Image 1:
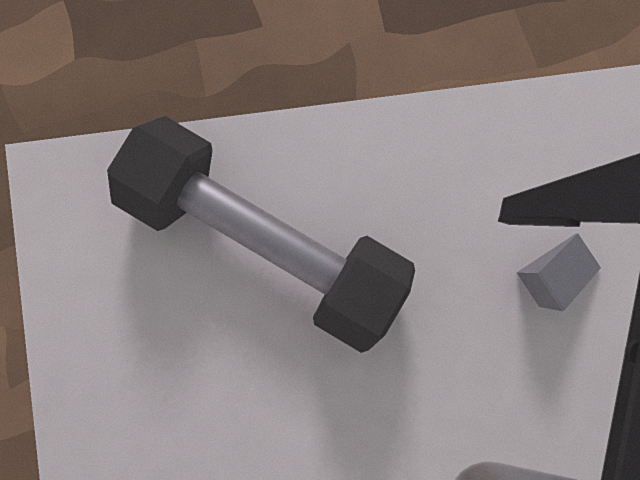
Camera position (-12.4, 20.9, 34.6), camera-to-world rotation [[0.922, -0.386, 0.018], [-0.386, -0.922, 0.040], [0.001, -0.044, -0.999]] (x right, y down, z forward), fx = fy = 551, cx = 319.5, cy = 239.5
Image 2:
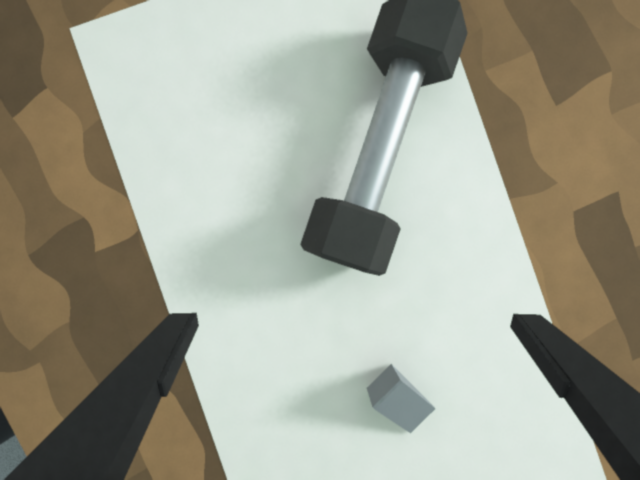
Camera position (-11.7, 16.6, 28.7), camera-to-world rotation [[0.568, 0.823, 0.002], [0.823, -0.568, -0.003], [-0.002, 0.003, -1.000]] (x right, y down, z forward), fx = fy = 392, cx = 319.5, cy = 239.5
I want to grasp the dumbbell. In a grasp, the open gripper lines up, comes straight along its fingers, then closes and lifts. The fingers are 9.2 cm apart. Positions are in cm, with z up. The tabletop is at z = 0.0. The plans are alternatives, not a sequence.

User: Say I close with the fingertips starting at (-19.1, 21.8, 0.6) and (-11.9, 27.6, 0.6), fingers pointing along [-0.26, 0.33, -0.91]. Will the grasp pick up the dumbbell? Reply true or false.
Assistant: true

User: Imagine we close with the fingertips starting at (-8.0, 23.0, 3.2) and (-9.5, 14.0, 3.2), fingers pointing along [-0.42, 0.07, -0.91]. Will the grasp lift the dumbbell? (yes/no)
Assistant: no

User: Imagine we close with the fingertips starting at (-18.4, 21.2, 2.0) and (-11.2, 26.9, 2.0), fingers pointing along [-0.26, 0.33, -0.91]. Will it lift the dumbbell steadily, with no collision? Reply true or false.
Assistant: true

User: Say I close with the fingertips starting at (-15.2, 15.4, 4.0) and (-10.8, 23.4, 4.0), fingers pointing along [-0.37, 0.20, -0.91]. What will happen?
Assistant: It slips out as the fingers close.

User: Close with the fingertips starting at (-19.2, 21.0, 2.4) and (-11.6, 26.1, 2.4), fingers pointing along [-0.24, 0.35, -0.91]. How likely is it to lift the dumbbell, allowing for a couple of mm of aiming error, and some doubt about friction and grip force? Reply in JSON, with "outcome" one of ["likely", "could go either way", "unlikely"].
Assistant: {"outcome": "likely"}
